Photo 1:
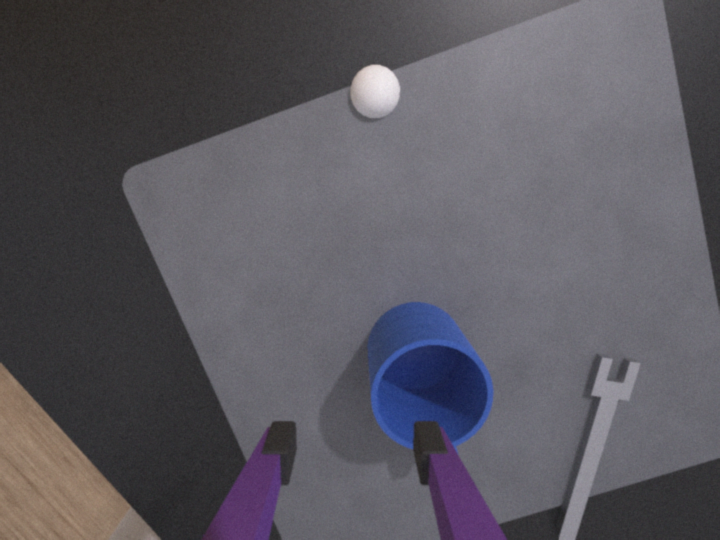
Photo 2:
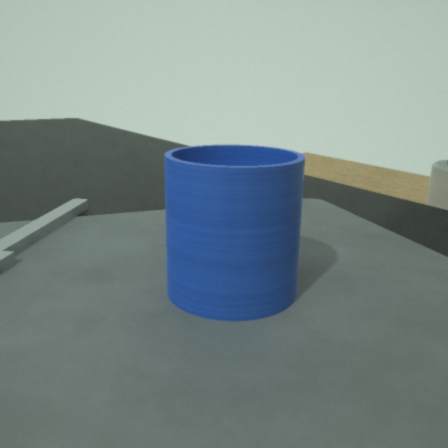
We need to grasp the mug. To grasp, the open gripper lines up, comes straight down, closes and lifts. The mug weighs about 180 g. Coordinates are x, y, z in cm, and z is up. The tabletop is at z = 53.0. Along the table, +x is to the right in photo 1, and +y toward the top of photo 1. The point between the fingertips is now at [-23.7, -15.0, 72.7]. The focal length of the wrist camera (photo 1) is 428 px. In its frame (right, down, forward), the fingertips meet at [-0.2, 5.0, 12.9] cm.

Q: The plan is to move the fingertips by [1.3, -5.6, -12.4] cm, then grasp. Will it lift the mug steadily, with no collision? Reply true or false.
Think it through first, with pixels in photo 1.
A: Open fingertips: [347, 400] and [405, 400]
Their height above the table: 7.4 cm
Way in: clear.
The fingers overlap it by 0.4 cm from their tips.
Width at the pads: 0.4 cm
Once gripped, the pads press on it about 5° from head-on.
Weight: about 180 g
Center of mass: [423, 373], 3.7 cm horizontally from the middle of where it's gripped
The pads can hold that.
Answer: true

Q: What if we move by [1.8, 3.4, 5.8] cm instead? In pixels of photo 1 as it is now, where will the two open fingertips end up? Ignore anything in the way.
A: [357, 456] and [586, 455]

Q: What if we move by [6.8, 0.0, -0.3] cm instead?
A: [518, 429] and [631, 429]

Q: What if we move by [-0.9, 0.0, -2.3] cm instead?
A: [279, 399] and [379, 399]

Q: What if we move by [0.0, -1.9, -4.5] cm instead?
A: [312, 413] and [397, 413]

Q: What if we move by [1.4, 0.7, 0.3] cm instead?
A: [342, 419] and [461, 419]

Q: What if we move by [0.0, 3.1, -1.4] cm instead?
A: [299, 322] and [409, 322]

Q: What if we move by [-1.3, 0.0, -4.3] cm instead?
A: [279, 373] and [367, 373]

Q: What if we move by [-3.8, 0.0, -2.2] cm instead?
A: [195, 400] and [296, 400]
